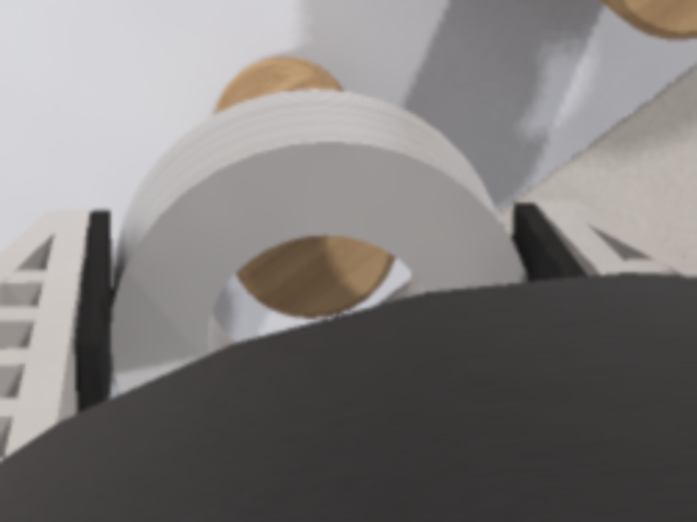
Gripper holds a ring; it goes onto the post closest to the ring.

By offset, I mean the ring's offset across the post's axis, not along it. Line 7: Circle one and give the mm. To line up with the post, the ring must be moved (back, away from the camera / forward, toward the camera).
Back, away from the camera, 1 mm

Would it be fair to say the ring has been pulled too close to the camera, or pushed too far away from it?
pulled

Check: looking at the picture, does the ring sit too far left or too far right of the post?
Too far left

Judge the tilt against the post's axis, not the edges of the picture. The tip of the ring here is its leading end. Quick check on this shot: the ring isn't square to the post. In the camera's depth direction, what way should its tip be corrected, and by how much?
Away from the camera, 3°
